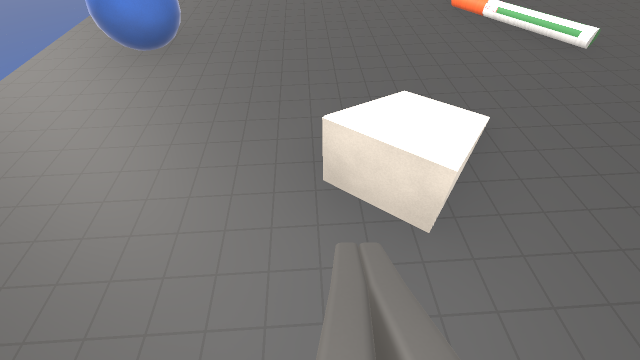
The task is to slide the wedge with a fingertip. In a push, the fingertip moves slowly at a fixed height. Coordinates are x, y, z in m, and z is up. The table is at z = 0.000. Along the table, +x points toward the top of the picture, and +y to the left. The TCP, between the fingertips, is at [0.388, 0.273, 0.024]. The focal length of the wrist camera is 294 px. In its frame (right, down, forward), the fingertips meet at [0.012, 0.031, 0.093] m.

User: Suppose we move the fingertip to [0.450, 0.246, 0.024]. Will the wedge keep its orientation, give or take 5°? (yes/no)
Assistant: yes

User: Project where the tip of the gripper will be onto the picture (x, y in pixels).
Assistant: [404, 147]
